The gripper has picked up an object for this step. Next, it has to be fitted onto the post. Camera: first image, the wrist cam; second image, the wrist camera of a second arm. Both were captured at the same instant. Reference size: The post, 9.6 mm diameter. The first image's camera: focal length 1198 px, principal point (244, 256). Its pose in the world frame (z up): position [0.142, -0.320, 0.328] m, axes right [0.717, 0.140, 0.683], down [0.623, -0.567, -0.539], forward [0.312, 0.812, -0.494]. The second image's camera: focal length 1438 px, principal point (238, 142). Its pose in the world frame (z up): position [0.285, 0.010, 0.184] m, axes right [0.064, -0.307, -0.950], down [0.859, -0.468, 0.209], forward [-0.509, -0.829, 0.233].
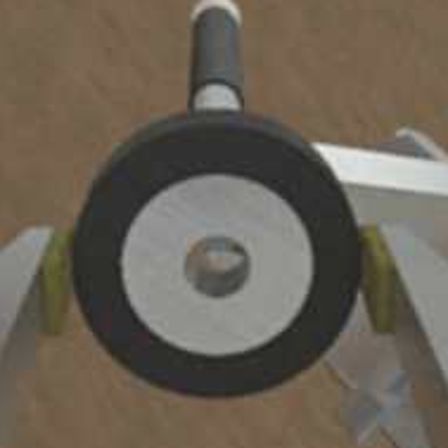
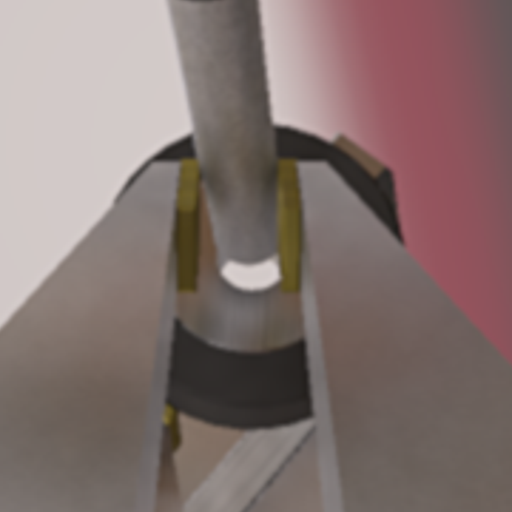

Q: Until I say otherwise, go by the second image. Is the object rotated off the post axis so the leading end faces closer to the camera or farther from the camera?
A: closer
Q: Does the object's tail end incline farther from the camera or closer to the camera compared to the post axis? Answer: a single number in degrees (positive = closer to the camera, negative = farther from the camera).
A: -4.3
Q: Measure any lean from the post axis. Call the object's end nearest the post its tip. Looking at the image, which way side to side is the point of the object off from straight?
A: Right
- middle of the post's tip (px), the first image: (216, 224)
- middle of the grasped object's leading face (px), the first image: (216, 242)
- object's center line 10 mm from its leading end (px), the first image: (217, 263)
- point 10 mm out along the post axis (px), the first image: (216, 250)
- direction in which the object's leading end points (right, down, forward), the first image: [-0.03, -0.33, 0.94]
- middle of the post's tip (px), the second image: (249, 233)
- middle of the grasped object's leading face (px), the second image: (252, 256)
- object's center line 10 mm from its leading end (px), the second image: (251, 281)
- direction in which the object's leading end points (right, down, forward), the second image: [0.01, -0.45, -0.89]
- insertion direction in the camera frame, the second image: [-0.08, -0.50, -0.86]
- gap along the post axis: 7.1 mm
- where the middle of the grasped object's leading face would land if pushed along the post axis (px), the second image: (248, 233)
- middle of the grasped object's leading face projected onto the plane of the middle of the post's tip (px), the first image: (216, 224)
